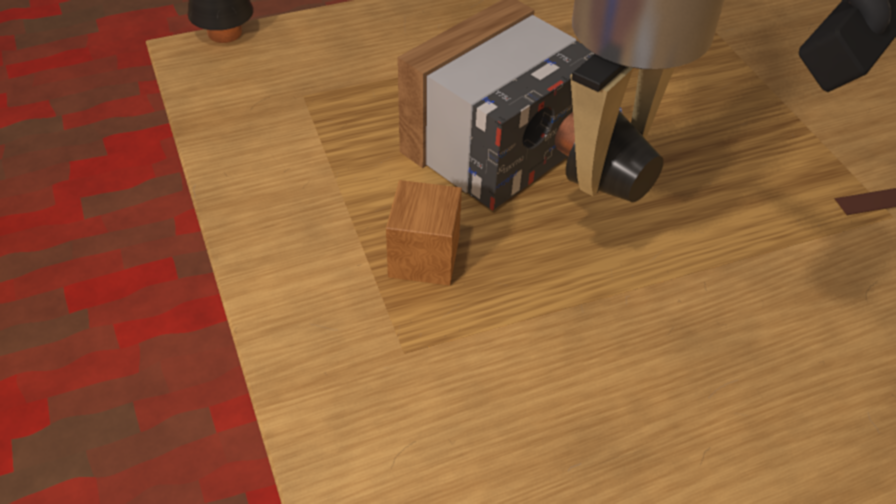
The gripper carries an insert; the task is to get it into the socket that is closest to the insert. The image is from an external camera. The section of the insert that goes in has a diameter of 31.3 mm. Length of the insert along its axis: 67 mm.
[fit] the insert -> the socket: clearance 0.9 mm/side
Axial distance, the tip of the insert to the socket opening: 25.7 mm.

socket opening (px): [538, 128]
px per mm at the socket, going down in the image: 1.4
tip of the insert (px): [569, 129]
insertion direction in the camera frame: [-0.71, -0.55, 0.45]
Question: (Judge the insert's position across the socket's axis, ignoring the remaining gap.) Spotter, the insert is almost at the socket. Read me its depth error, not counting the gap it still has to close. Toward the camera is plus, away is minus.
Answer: +9.7 mm
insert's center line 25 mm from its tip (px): [596, 147]
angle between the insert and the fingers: 91°
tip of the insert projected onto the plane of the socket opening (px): [541, 112]
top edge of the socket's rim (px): [551, 108]
